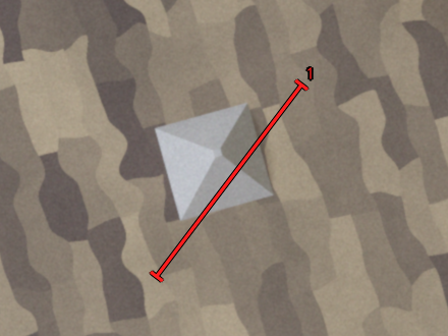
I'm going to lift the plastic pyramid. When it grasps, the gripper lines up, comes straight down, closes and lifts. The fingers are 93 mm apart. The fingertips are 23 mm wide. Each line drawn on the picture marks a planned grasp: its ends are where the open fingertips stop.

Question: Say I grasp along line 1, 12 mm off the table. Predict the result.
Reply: It slips out of the fingers as they lift.
